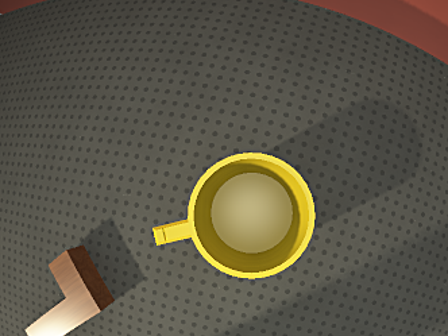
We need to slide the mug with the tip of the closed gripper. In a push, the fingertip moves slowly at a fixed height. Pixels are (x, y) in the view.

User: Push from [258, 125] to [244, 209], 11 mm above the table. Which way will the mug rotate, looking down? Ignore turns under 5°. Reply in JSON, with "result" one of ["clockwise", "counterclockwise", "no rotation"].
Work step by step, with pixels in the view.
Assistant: In the view, it goes mostly down.
The center of mass is at [243, 215].
The push's line passes through the center of mass.
Pushing down, through the center of mass, slides it with almost no turn.
Answer: {"result": "no rotation"}
